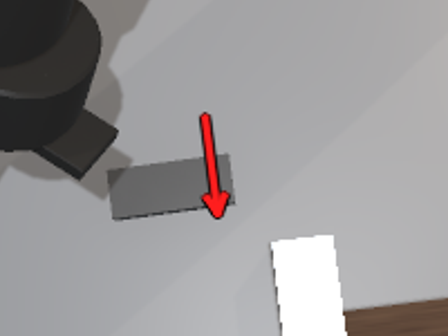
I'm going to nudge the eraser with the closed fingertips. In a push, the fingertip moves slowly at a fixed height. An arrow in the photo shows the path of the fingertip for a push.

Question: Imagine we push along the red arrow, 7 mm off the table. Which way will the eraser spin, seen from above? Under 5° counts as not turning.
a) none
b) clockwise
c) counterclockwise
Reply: b
